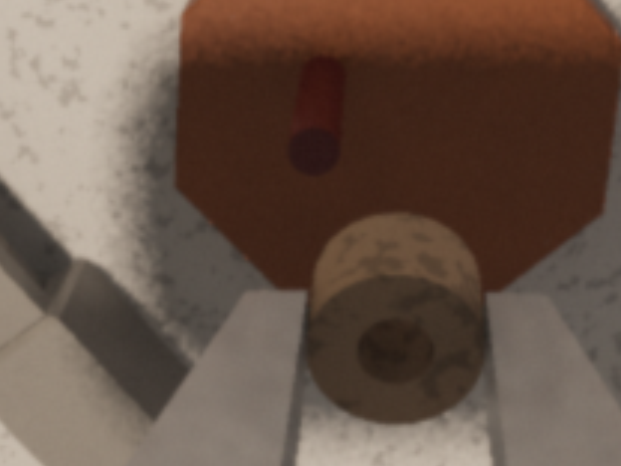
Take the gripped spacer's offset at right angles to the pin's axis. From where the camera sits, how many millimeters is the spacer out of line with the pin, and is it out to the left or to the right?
9 mm, to the right

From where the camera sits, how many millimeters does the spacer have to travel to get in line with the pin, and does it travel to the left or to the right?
9 mm, to the left

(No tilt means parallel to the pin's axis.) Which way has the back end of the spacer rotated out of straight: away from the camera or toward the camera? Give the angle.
Away from the camera, 5°

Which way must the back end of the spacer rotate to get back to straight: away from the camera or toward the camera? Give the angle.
Toward the camera, 5°

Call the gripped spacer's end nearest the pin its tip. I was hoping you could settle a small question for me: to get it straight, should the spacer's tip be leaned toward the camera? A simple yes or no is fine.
No
